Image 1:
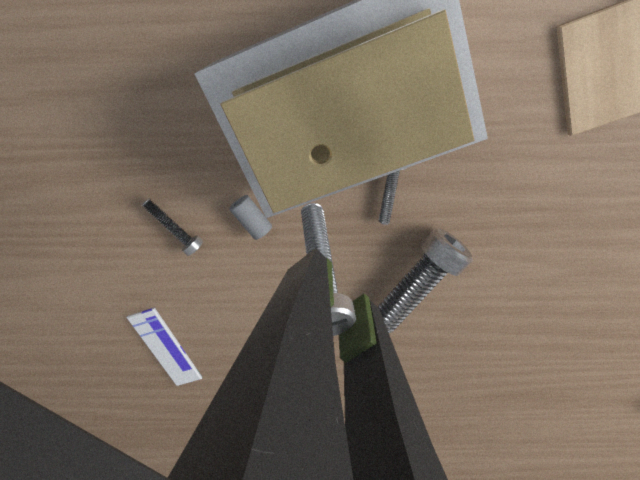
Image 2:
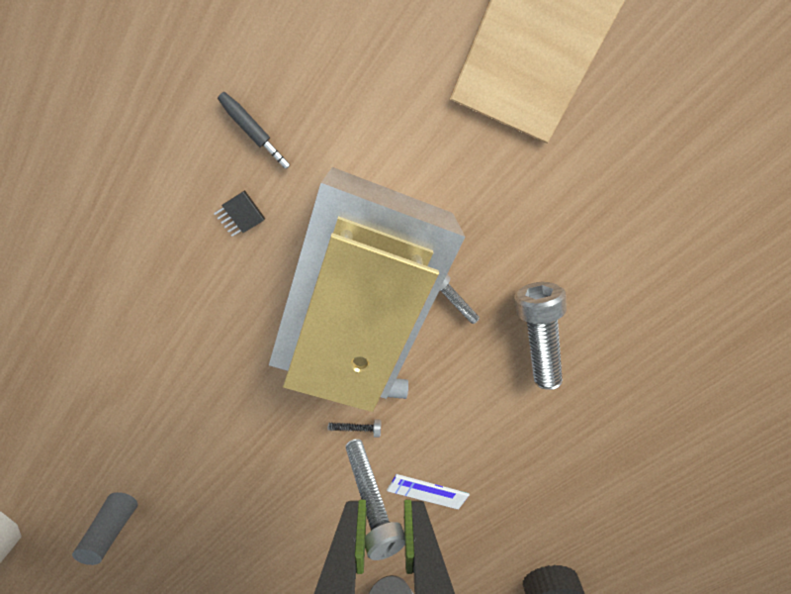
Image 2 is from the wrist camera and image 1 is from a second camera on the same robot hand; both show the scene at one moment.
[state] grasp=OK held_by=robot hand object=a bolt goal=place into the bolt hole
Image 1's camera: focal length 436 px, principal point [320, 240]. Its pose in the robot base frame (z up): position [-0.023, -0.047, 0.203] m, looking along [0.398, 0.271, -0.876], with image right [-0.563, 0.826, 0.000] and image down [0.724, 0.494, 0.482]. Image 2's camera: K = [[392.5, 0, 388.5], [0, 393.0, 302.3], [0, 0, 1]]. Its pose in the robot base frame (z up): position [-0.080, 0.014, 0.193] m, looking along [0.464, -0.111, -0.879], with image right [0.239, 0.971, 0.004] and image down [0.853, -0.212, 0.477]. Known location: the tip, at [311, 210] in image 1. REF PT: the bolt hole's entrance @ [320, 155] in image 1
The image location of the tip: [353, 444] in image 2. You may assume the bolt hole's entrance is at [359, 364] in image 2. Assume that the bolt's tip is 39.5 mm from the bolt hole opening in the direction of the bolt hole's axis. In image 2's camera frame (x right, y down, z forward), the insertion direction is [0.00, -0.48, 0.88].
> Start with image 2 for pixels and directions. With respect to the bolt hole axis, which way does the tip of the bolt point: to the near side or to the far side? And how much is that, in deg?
Near side, 6°

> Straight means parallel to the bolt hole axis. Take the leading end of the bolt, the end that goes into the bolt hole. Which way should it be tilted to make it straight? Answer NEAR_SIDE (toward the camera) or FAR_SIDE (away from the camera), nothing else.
FAR_SIDE

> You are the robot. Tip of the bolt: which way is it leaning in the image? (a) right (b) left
b

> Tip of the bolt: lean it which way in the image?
Right

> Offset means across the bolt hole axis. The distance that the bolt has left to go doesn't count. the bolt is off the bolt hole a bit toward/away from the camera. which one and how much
away, 3 mm
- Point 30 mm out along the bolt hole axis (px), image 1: [320, 188]
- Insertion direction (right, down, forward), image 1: [0.00, -0.48, 0.88]
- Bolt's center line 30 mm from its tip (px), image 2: [382, 534]
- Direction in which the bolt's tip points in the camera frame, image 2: [-0.34, -0.57, 0.75]
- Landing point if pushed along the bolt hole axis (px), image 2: [360, 370]
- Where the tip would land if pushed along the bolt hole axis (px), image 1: [313, 161]

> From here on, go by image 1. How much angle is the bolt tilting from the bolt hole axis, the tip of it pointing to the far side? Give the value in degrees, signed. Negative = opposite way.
-20
